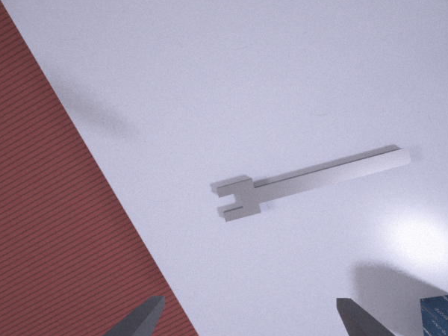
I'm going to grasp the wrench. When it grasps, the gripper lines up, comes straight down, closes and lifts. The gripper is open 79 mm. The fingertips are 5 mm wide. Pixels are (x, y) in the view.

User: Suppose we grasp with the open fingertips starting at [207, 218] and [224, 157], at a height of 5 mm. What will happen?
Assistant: It slips out as the fingers close.
